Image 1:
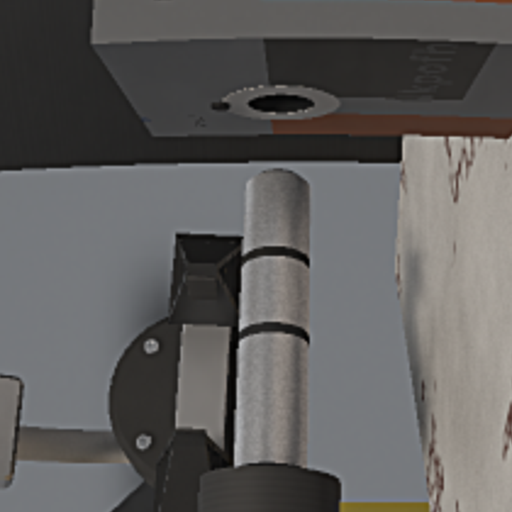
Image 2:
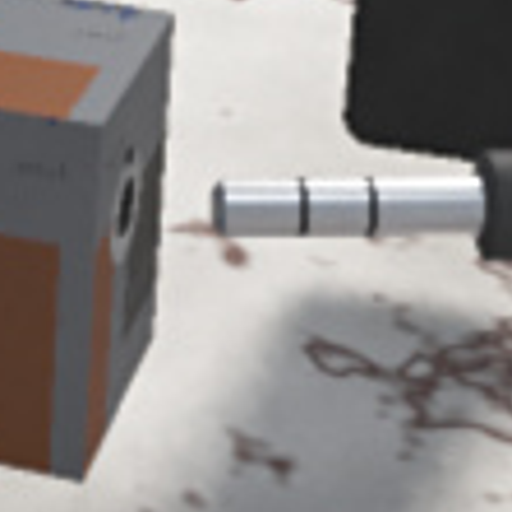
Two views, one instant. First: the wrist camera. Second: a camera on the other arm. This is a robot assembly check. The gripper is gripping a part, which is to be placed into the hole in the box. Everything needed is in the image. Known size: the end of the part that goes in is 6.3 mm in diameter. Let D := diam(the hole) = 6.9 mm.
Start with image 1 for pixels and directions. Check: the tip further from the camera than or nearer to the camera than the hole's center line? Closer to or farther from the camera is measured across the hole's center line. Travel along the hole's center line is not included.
nearer
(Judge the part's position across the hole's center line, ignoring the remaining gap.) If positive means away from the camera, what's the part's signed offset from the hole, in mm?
-3.3 mm
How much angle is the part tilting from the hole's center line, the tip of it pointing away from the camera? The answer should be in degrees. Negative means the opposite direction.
20.5
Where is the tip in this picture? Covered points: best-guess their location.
(278, 180)
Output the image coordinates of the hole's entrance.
(281, 103)
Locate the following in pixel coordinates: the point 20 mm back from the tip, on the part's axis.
(272, 372)
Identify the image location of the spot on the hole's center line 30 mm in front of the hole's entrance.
(280, 393)
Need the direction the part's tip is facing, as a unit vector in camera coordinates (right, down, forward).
[0.01, -0.95, 0.32]
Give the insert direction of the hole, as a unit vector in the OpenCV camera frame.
[0.00, -1.00, -0.03]
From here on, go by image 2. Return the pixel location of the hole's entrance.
(125, 208)
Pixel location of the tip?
(212, 207)
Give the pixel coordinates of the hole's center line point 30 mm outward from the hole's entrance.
(402, 257)
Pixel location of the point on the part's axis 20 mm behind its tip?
(394, 206)
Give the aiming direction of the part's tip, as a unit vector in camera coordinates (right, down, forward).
[-1.00, 0.00, -0.05]
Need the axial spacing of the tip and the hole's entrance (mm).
9.0
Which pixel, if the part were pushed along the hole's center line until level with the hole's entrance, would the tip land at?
(133, 193)
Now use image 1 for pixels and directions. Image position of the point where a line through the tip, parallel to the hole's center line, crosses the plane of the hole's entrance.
(278, 94)
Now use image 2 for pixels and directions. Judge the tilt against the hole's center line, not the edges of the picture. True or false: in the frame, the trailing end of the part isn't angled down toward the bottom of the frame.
True
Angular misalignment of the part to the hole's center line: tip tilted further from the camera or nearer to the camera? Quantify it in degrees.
18.0° nearer
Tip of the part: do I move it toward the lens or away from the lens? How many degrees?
Away from the lens, 18.0°
